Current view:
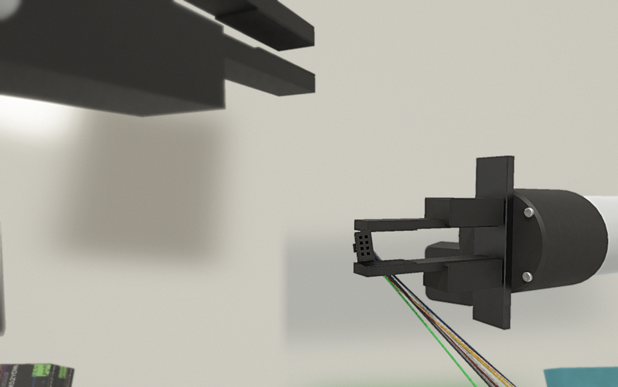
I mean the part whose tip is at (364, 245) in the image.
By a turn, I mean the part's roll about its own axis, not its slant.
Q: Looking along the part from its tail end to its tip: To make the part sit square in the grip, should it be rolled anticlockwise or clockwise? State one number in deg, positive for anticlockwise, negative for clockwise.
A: 8.3

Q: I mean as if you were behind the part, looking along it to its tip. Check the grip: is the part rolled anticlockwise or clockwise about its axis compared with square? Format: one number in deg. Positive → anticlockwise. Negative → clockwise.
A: -8.3

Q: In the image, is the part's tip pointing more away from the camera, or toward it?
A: toward

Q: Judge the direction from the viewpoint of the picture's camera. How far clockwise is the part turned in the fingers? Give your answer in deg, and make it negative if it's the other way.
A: -8.3

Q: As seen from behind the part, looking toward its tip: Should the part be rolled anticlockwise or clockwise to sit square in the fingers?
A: anticlockwise
